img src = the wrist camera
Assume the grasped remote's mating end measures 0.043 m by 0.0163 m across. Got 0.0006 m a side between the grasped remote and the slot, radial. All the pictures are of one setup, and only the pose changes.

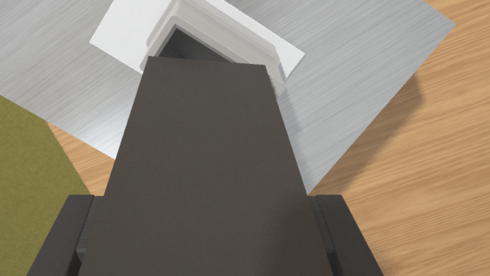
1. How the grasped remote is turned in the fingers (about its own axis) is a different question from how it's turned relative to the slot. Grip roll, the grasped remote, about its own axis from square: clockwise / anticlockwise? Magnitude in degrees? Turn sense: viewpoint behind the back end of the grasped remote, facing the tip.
clockwise, 5°
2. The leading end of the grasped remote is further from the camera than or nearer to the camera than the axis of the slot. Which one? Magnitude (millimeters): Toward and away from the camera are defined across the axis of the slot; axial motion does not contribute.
nearer, 1.6 mm
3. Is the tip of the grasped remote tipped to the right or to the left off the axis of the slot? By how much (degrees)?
left, 2°

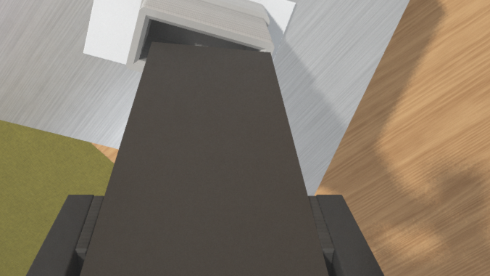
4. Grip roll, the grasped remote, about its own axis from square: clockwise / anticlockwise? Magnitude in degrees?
clockwise, 5°
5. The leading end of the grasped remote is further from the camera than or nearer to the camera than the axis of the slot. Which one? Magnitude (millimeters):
further, 0.7 mm
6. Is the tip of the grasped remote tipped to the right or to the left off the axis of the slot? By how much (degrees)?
right, 1°

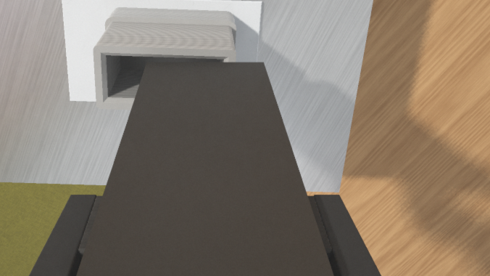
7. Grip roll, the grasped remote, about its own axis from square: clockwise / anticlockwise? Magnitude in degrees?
0°
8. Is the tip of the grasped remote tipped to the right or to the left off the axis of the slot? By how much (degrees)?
0°

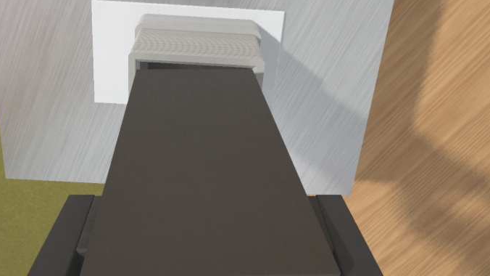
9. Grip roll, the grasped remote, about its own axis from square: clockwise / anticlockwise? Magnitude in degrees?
clockwise, 1°
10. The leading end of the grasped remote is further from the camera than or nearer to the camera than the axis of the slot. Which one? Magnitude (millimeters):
nearer, 2.4 mm
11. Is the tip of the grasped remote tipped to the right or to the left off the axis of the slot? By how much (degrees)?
left, 3°

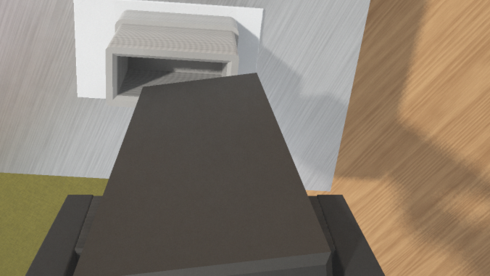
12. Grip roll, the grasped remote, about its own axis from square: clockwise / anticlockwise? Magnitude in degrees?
anticlockwise, 7°
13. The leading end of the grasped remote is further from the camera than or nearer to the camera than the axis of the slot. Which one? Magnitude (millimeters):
further, 1.1 mm
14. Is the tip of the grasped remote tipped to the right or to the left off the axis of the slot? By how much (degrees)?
0°

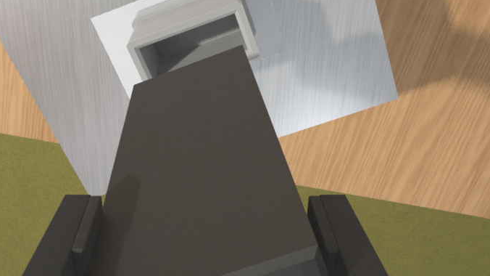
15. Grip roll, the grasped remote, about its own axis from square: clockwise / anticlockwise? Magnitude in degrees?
anticlockwise, 21°
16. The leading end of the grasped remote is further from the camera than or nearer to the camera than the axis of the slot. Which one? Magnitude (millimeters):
further, 2.6 mm
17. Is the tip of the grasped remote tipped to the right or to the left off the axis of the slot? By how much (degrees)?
left, 2°
